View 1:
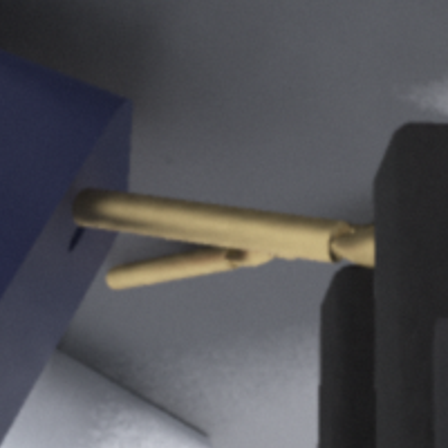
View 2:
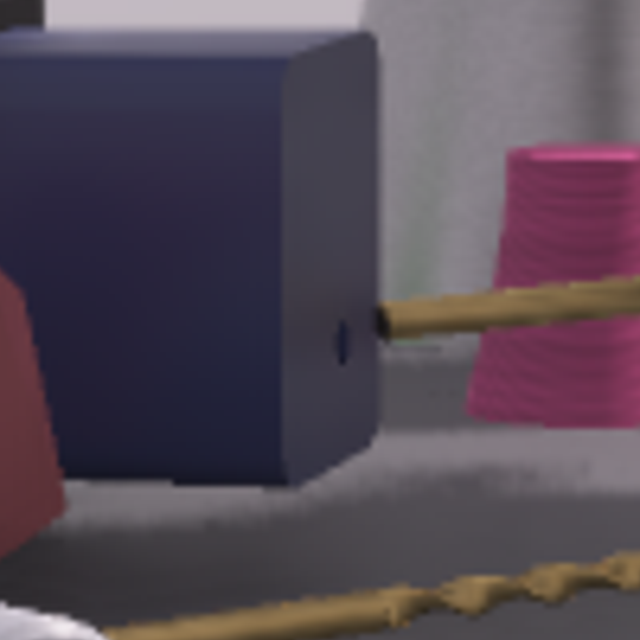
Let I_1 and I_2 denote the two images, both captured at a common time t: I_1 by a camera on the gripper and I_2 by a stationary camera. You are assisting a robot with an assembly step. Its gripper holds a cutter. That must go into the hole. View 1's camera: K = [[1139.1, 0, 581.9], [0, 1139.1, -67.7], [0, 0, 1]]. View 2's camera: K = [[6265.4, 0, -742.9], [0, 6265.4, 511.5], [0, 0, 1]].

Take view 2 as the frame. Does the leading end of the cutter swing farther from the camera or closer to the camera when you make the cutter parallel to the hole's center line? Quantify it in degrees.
Farther, 33.1 degrees

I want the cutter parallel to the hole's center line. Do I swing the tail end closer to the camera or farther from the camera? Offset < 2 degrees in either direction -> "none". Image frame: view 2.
Closer

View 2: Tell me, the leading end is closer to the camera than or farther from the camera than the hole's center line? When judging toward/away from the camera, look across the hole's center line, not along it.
Farther

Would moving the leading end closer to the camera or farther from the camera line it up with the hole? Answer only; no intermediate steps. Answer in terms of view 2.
Closer

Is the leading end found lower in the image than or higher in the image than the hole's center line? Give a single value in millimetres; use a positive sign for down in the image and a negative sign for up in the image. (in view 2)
-1.8

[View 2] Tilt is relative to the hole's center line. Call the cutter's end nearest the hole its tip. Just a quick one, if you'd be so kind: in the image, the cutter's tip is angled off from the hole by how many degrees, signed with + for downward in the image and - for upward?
+7.0°
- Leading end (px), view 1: (83, 205)
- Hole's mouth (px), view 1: (78, 232)
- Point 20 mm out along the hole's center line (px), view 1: (282, 308)
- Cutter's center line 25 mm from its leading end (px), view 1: (327, 240)
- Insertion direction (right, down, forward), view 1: [-0.92, -0.38, -0.09]
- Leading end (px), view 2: (378, 322)
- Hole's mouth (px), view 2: (342, 343)
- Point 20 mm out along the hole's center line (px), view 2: (588, 349)
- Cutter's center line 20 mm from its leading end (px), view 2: (610, 298)
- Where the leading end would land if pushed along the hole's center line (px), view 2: (368, 321)
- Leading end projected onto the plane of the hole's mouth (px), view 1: (73, 202)
